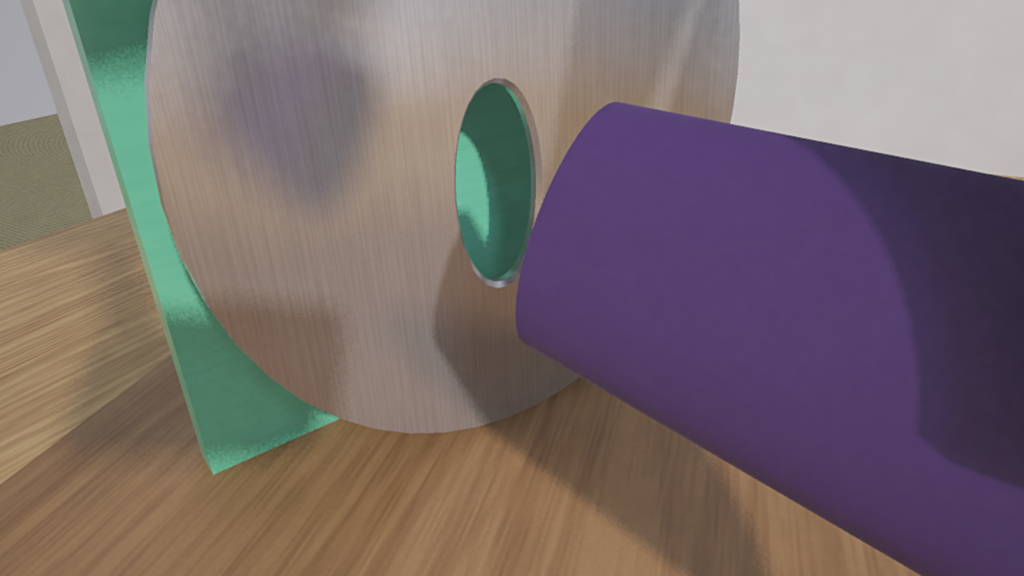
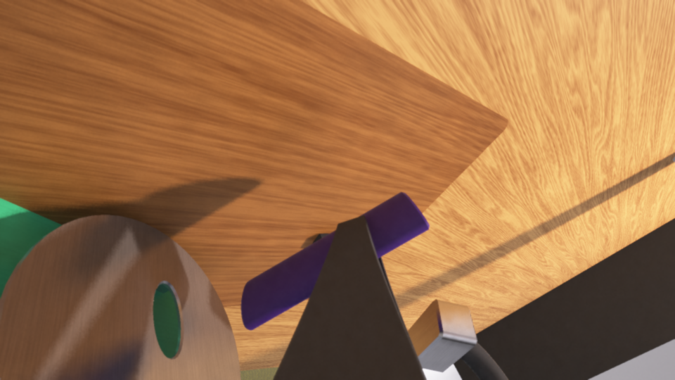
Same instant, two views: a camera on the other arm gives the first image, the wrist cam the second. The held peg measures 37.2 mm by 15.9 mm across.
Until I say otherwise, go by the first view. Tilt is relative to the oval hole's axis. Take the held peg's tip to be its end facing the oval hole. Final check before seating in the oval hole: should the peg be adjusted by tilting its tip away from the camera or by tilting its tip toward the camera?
It should be adjusted by tilting its tip 2° away from the camera.
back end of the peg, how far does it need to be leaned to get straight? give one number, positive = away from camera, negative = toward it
-2°
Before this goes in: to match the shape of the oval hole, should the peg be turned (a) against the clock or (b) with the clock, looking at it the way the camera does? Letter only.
a
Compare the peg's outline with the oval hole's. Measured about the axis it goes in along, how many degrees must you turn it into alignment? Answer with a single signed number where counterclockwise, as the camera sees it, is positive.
+30 degrees
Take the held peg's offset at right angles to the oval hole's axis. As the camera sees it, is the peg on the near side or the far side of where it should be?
the near side
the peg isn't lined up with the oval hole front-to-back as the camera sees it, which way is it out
forward, toward the camera
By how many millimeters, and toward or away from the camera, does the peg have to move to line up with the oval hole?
17.3 mm away from the camera.
